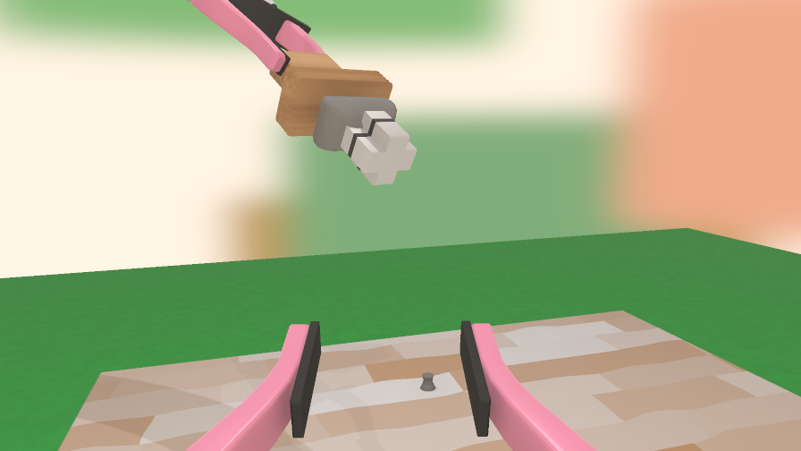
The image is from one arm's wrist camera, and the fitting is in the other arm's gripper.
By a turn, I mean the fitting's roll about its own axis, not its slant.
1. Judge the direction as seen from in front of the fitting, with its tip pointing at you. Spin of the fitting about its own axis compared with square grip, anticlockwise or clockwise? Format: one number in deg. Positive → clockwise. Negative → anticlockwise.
-21

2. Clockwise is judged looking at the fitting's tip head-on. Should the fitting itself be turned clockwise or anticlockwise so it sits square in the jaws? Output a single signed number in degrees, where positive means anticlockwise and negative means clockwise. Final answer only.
-21

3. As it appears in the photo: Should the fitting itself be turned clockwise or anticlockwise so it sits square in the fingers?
Clockwise
